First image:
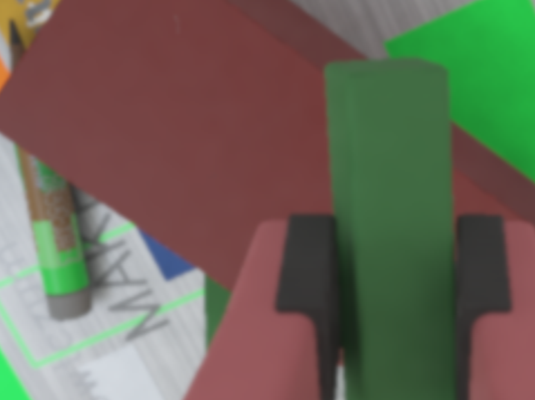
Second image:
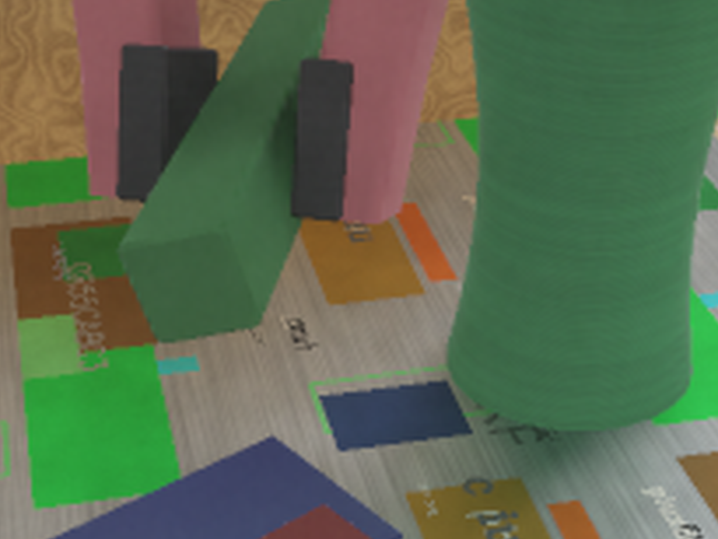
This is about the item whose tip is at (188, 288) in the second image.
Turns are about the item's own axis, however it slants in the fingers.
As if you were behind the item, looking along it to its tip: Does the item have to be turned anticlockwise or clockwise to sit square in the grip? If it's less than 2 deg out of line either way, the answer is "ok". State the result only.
Anticlockwise
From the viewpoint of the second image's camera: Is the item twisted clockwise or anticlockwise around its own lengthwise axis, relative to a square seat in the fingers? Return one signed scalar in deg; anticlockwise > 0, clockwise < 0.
17
